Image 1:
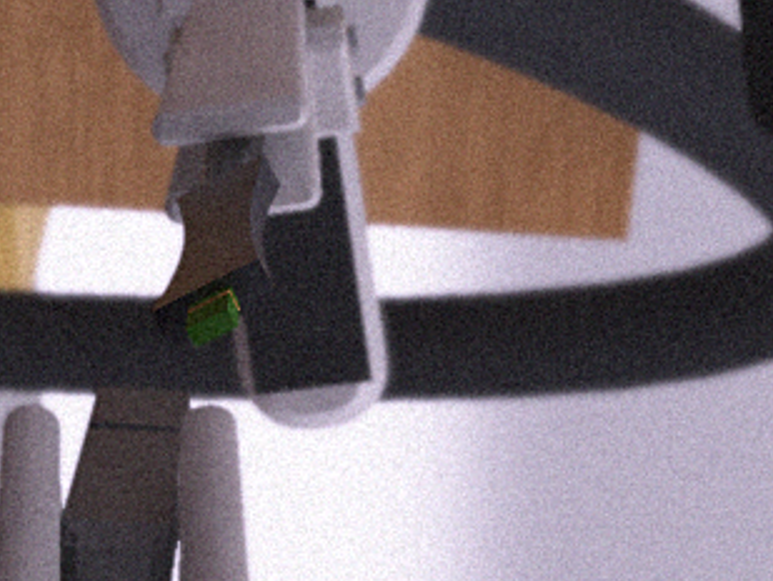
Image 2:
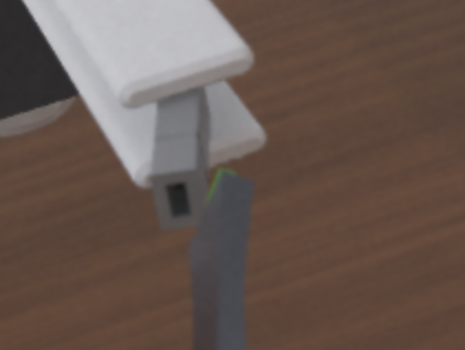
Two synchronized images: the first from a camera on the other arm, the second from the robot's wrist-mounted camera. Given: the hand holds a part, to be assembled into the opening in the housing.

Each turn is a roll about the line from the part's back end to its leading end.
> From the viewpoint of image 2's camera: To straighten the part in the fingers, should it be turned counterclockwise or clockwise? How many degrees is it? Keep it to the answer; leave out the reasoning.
Counterclockwise, 19.2 deg

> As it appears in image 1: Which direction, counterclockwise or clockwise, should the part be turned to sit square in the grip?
Clockwise
